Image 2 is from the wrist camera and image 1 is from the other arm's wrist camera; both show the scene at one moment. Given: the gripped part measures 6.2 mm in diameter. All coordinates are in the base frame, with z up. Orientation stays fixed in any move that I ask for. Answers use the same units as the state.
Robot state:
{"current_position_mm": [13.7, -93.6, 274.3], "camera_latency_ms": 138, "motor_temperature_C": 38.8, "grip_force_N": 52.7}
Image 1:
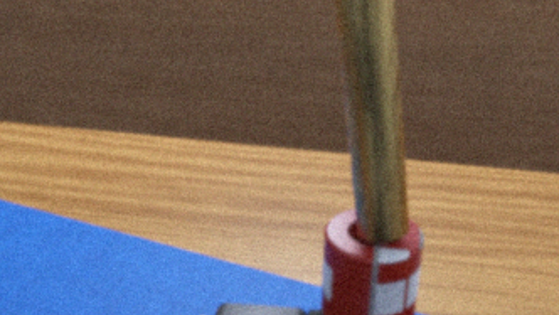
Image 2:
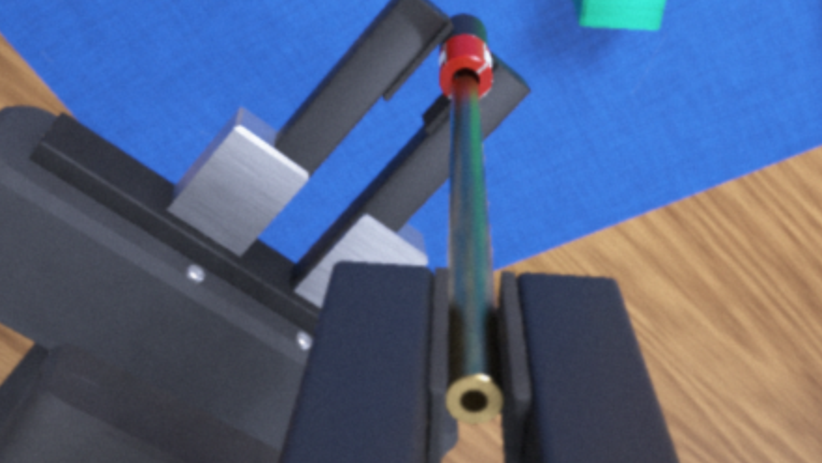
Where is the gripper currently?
[13.7, -93.6, 274.3]
